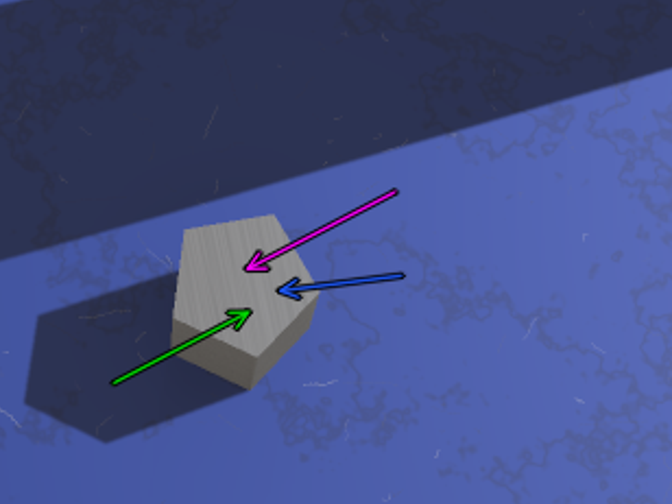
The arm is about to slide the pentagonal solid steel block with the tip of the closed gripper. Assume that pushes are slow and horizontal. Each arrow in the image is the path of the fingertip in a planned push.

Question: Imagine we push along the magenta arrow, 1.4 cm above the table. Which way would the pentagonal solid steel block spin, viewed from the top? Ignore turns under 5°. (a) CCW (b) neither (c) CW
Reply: a

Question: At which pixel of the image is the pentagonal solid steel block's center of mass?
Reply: (238, 300)

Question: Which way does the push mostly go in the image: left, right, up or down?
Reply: left
